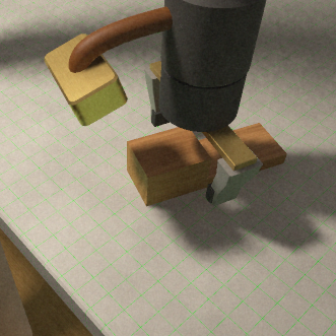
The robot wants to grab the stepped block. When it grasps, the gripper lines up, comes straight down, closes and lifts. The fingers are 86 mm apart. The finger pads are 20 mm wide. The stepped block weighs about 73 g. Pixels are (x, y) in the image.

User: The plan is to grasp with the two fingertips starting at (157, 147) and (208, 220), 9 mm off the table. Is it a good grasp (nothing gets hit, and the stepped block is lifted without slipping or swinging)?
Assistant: Yes
